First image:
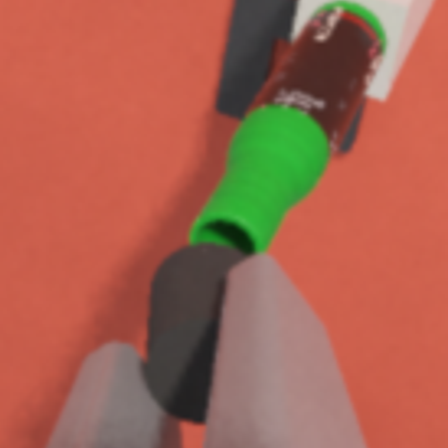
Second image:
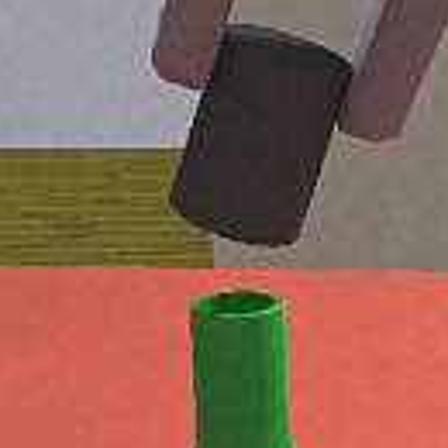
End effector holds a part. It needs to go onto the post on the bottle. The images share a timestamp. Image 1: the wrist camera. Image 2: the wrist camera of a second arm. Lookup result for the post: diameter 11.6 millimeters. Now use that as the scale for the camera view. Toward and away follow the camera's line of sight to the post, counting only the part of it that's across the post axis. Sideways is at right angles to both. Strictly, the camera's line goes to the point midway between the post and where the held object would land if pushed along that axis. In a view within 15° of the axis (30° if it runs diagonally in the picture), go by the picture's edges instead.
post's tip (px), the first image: [225, 247]
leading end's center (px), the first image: [206, 292]
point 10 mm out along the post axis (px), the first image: [203, 284]
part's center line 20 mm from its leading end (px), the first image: [207, 365]
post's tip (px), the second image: [236, 302]
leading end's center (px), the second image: [233, 219]
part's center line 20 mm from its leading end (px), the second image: [282, 64]
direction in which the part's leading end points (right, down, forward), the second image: [-0.31, 0.91, 0.28]
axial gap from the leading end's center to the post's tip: 11 mm
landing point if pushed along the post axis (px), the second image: [237, 305]
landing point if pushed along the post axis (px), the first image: [229, 251]
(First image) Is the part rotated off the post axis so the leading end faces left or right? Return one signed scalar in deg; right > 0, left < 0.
-14
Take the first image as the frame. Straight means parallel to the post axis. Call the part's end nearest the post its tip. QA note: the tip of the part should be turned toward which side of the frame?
Right
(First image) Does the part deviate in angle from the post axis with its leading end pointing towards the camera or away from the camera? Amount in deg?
away, 15°
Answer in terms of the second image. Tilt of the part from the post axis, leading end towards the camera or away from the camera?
away
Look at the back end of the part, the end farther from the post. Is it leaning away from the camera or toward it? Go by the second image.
Toward it
